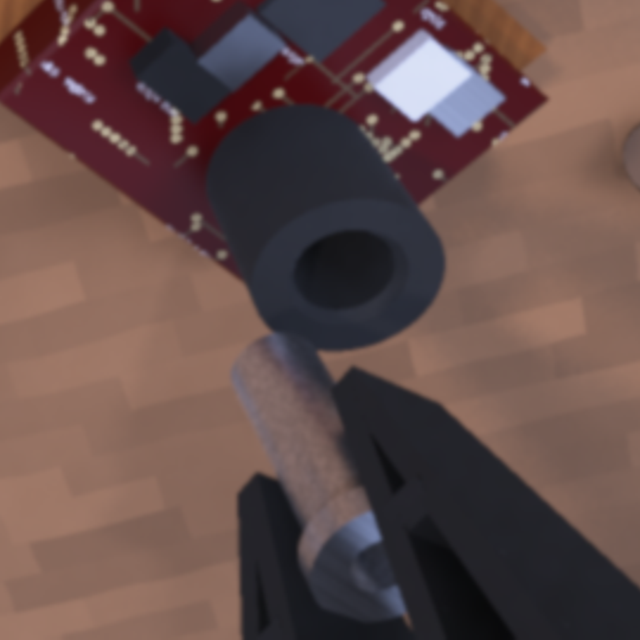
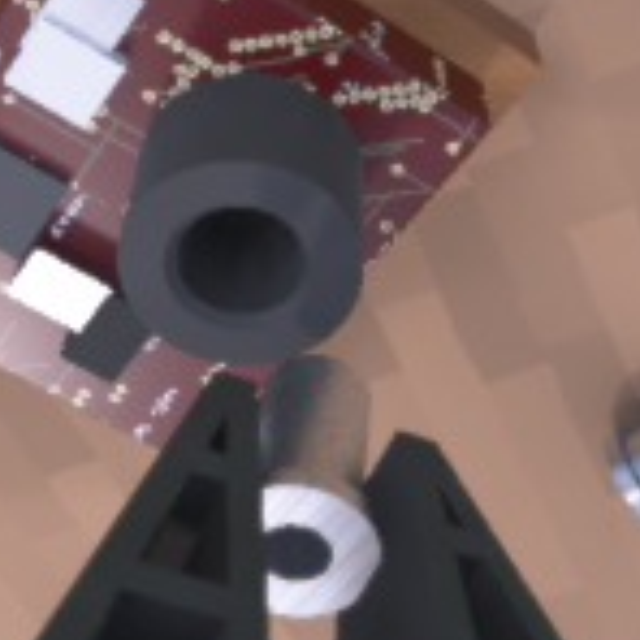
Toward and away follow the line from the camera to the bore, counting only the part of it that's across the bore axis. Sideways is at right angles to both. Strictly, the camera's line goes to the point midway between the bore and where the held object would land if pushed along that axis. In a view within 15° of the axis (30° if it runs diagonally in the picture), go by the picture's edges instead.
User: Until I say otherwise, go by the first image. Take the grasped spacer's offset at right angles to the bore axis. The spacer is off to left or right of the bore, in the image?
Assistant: Left

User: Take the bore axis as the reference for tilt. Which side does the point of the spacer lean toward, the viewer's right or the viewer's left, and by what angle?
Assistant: The viewer's left, 6°
